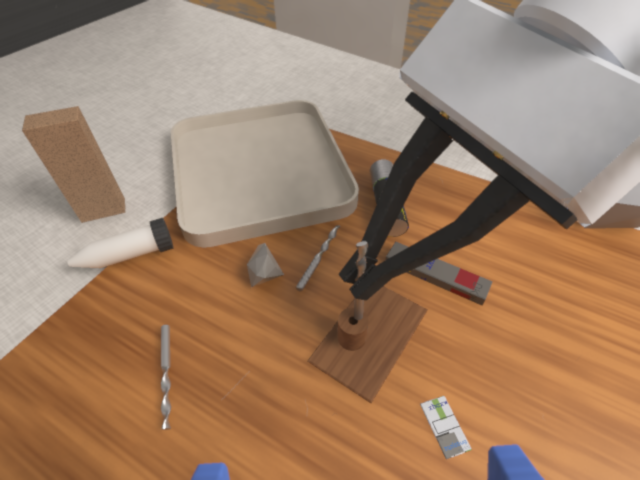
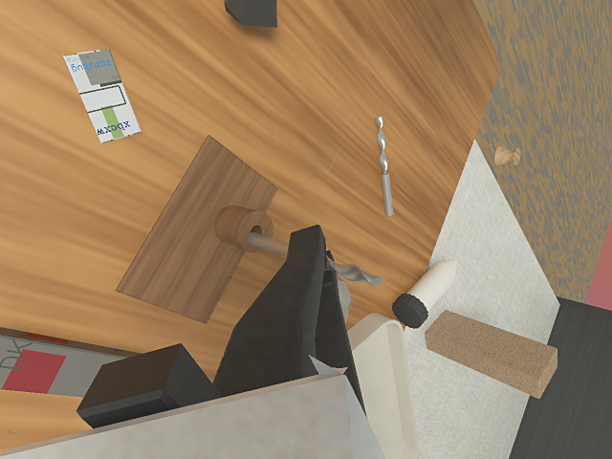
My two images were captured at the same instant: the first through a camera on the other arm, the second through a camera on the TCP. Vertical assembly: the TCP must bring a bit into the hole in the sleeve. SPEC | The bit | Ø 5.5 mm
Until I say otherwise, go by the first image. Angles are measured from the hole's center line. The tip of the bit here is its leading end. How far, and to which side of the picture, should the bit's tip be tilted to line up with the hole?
2° to the left
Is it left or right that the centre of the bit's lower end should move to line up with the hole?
Left
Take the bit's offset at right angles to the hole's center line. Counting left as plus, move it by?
3 mm
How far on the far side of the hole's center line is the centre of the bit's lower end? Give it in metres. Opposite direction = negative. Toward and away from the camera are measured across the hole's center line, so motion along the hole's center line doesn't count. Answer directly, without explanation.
0.002
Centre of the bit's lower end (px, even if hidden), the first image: (358, 316)
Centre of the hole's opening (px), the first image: (353, 320)
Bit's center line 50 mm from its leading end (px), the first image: (360, 264)
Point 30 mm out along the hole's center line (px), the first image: (355, 292)
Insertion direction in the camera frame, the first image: [0.01, 0.65, 0.76]
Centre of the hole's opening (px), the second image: (256, 232)
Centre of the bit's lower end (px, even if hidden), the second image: (252, 238)
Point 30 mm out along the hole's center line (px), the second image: (301, 245)
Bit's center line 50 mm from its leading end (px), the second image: (338, 267)
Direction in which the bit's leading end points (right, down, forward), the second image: [-0.68, -0.17, 0.71]
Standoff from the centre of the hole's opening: 0.001 m
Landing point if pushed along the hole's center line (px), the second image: (250, 237)
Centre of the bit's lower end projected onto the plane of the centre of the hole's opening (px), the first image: (358, 317)
